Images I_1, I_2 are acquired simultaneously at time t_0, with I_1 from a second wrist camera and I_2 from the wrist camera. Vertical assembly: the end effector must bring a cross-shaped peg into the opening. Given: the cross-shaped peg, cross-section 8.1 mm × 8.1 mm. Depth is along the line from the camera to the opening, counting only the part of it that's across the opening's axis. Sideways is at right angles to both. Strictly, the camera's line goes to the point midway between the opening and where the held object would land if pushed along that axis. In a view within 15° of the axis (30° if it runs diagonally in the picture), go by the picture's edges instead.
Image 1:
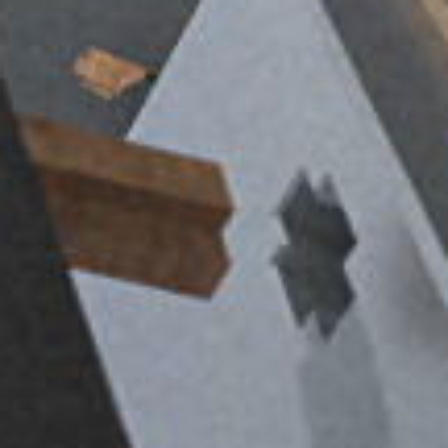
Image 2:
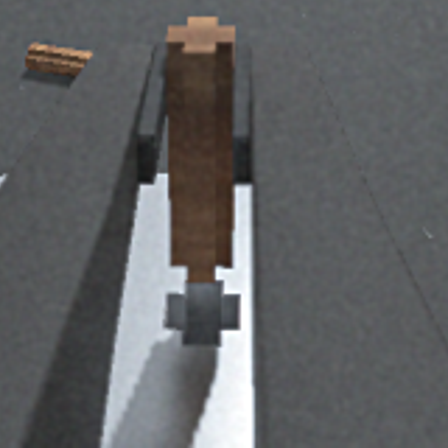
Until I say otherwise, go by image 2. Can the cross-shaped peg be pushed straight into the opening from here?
Yes. It's lined up and straight, so guide it straight in.
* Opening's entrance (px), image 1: [310, 253]
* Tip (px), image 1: [203, 226]
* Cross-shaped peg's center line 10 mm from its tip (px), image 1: [69, 194]
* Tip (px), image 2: [202, 256]
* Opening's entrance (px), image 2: [202, 311]
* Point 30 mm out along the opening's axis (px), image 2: [201, 102]
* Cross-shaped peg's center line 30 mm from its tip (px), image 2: [201, 41]
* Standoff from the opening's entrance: 8 mm
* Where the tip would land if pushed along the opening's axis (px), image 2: [202, 311]
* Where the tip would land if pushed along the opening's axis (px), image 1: [311, 253]
